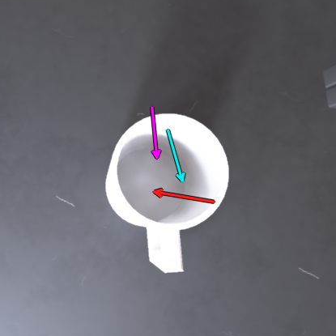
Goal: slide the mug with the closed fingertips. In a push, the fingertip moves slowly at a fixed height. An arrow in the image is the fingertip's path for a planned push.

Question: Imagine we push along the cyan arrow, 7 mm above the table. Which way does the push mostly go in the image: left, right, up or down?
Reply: down

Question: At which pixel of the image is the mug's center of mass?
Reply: (154, 188)

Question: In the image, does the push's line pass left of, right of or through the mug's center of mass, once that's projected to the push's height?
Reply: Right of it

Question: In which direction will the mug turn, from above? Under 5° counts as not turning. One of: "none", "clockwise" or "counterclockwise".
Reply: clockwise
